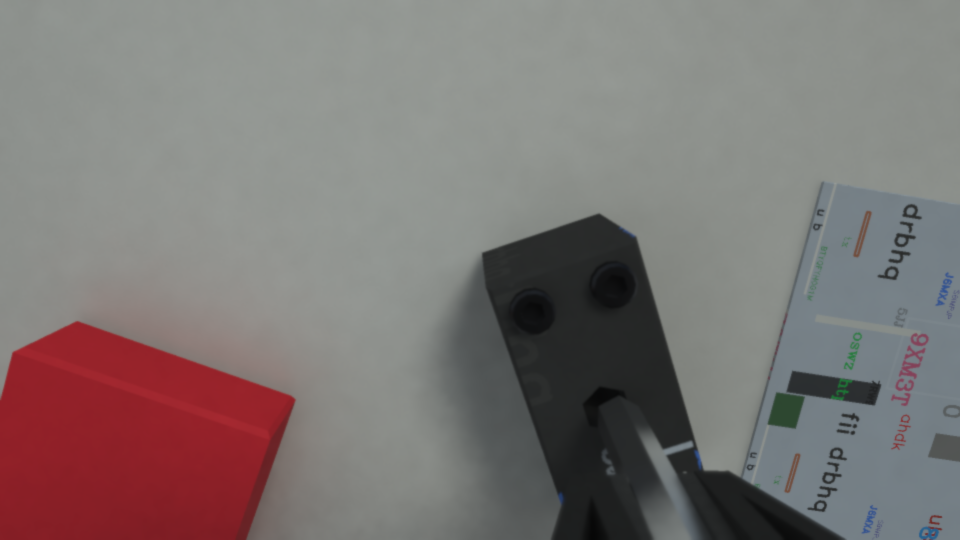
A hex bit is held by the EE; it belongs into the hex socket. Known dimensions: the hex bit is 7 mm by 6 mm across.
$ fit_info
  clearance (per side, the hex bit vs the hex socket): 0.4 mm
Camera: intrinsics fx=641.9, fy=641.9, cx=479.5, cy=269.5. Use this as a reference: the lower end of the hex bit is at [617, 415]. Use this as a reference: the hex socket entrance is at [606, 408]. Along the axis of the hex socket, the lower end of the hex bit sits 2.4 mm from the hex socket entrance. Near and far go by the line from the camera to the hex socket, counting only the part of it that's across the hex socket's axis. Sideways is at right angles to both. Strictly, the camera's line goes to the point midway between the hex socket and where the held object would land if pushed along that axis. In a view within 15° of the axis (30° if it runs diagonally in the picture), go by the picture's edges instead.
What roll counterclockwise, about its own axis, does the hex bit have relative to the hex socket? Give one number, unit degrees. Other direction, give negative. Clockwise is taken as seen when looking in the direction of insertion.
-18

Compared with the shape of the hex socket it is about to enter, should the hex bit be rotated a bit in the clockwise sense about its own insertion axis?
No

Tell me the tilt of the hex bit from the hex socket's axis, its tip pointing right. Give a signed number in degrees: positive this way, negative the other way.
1

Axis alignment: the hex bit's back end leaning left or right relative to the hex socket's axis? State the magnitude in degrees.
Left, 1°

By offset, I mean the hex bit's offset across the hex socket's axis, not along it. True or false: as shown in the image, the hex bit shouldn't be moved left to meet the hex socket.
False

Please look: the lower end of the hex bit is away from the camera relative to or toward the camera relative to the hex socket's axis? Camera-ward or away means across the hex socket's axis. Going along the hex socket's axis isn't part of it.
Away

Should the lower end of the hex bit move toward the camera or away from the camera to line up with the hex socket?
Toward
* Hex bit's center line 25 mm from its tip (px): [662, 512]
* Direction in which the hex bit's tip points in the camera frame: [0.00, -0.22, 0.97]
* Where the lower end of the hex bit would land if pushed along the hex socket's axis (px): [614, 409]
